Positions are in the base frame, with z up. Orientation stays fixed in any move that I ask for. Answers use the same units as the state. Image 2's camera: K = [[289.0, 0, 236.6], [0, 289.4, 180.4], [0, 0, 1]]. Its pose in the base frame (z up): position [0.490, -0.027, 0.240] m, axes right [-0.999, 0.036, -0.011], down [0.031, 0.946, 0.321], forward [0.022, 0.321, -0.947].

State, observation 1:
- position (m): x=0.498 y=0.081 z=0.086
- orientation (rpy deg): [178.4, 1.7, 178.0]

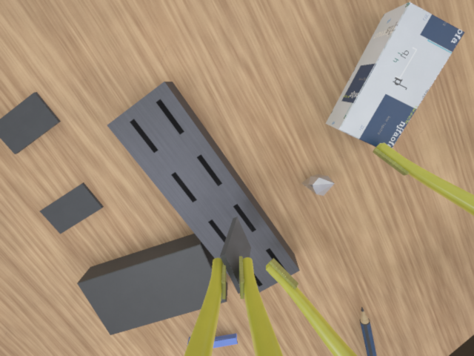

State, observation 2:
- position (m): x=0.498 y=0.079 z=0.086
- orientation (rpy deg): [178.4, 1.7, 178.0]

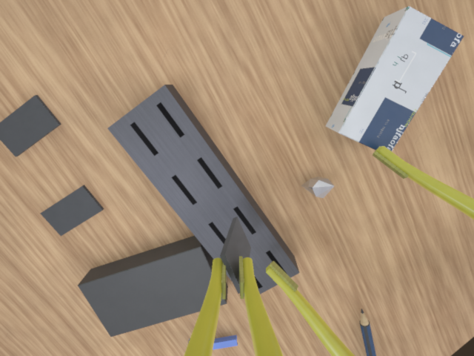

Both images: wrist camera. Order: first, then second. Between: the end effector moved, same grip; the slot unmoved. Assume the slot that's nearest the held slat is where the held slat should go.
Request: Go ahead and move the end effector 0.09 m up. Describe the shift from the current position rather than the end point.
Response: x=0.000 y=0.000 z=0.090
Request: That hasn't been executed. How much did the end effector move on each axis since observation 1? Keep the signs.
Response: x=0.000 y=-0.002 z=0.000
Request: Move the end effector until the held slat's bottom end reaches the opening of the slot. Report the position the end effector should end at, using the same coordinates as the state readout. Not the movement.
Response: x=0.496 y=0.079 z=0.066
